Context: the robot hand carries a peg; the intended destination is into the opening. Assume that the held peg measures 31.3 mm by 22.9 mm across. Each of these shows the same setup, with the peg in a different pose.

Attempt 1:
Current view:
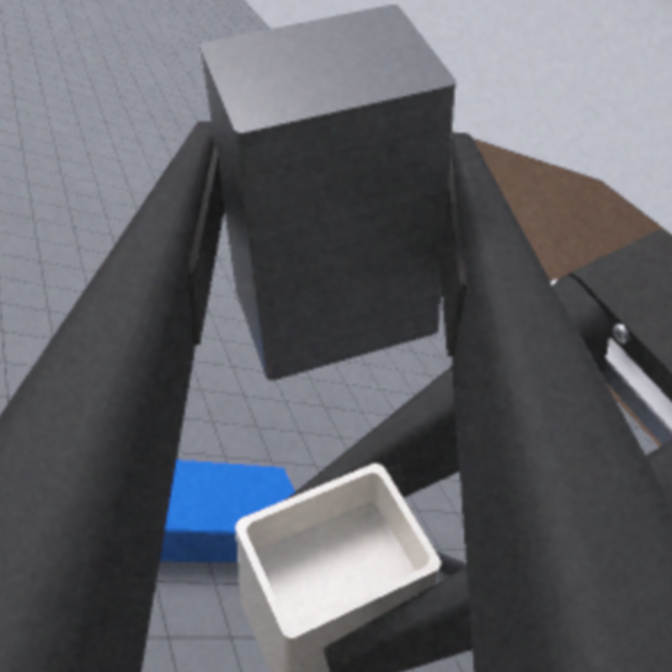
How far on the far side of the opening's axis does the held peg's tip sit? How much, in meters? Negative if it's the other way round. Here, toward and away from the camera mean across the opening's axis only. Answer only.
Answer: 0.0065
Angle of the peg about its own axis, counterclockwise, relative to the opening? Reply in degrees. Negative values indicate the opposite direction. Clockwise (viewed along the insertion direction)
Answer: -8
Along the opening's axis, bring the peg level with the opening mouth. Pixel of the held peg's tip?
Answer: [323, 515]
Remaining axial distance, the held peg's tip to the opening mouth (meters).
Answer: 0.0671 m

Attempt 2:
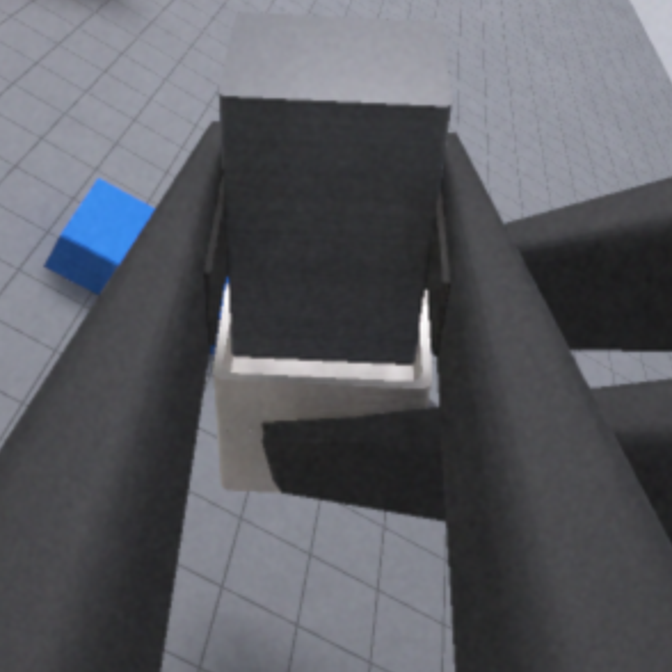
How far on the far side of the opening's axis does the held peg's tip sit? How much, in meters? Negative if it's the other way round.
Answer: 0.0000
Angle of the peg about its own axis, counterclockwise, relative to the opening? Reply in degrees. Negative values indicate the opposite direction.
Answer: 0
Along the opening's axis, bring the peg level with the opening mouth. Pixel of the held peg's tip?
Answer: [325, 320]
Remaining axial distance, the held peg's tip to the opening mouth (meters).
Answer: 0.0023 m

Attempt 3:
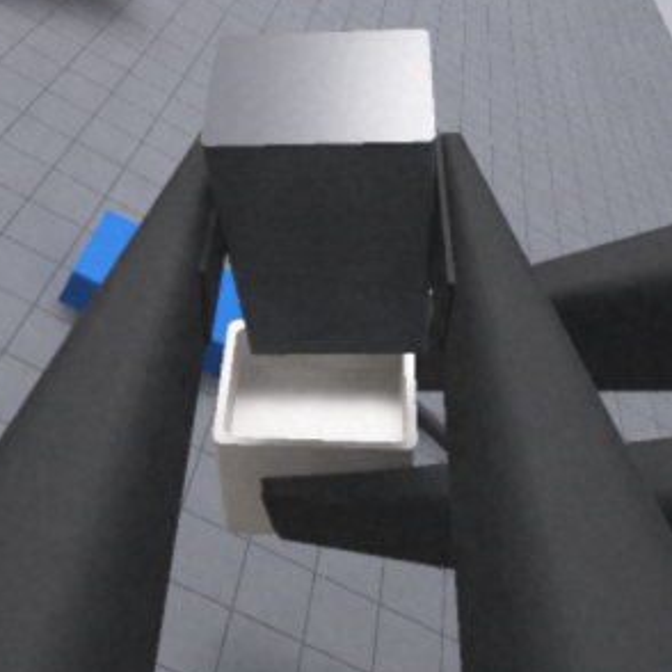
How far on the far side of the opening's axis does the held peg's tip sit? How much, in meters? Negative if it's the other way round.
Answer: 0.0044
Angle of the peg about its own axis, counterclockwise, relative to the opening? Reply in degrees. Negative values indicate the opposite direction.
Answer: 0
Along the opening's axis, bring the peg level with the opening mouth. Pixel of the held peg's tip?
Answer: [338, 362]
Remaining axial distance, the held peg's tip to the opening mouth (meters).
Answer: 0.0184 m

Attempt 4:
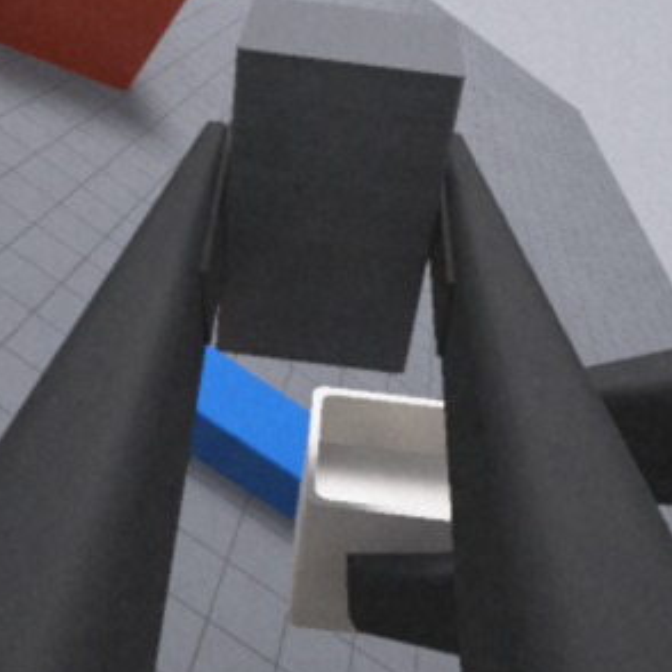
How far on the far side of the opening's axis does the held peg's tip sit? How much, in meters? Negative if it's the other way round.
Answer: 0.0025
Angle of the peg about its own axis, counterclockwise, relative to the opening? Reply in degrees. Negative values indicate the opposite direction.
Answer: 0
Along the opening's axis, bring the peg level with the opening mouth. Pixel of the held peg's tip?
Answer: [300, 420]
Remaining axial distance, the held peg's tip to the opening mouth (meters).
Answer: 0.0235 m

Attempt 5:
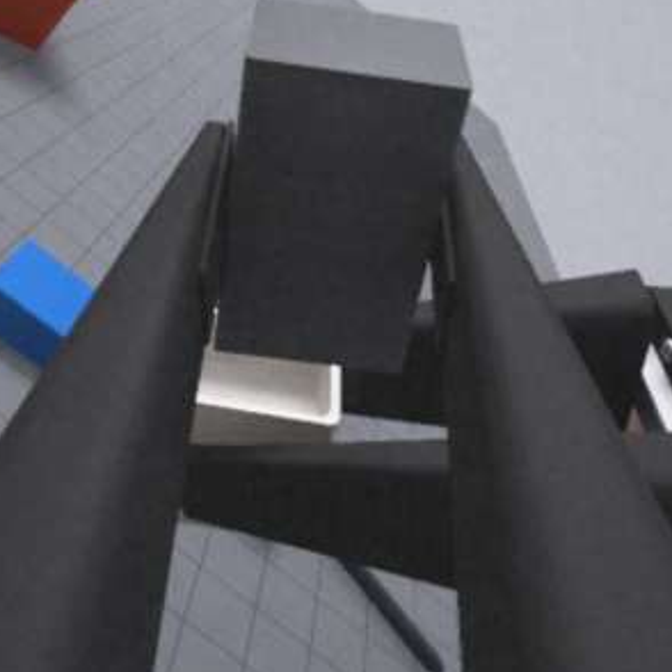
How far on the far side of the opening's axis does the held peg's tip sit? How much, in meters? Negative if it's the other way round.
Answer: -0.0138
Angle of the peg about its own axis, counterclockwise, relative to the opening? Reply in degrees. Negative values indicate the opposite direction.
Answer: 0
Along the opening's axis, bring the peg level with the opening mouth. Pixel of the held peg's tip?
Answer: [284, 417]
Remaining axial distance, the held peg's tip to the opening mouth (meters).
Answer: 0.0237 m

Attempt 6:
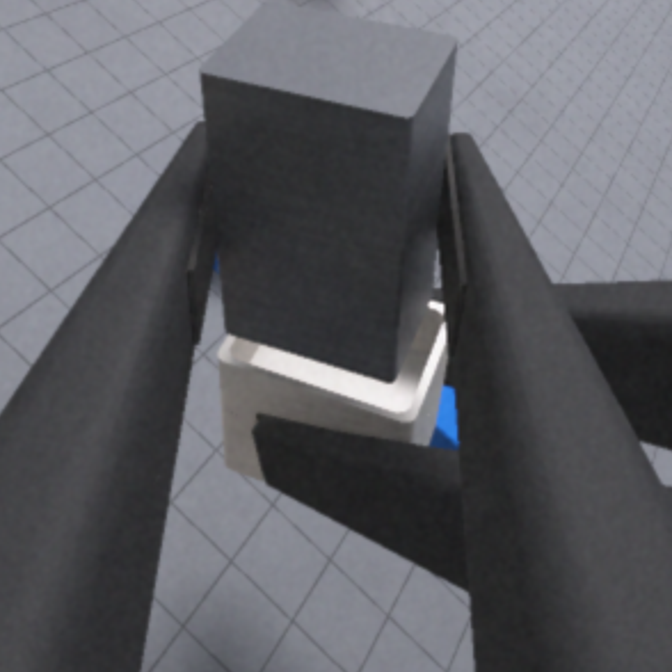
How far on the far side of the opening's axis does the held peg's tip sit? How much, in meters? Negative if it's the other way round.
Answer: -0.0018
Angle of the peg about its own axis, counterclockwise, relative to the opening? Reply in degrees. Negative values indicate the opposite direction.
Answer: -1
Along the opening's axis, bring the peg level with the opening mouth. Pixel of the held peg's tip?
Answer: [329, 339]
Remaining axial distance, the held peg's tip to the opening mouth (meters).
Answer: 0.0073 m

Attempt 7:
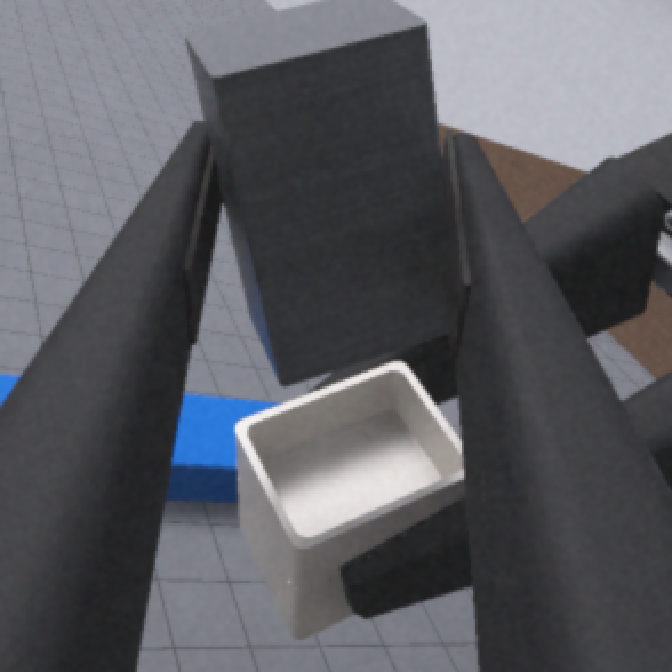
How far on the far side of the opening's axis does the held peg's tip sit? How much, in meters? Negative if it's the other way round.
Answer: 0.0060
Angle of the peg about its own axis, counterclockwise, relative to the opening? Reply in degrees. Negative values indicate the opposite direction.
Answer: -8
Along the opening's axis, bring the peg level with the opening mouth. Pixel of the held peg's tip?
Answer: [343, 418]
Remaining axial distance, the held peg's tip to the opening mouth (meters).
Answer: 0.0272 m

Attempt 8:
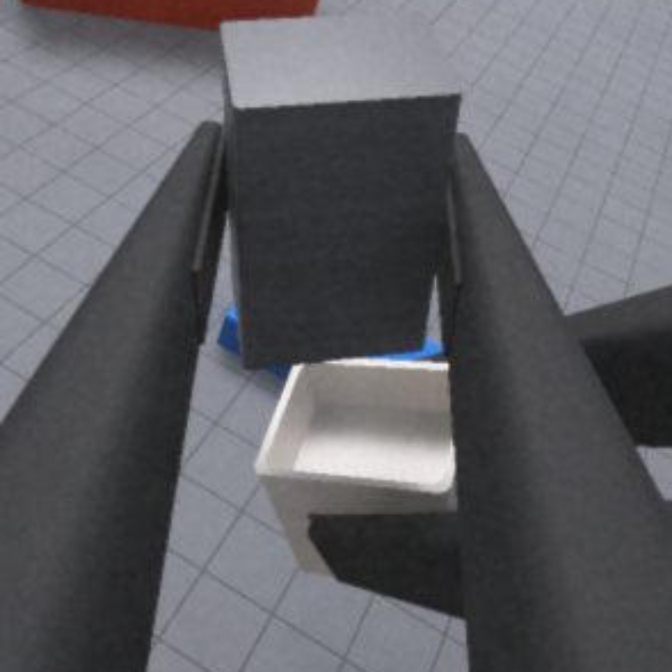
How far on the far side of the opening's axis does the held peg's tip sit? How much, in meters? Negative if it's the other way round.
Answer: 0.0051
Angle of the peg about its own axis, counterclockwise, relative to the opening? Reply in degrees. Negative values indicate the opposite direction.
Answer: 26
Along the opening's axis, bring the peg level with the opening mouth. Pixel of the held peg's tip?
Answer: [353, 400]
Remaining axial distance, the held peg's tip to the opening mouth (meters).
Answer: 0.0239 m
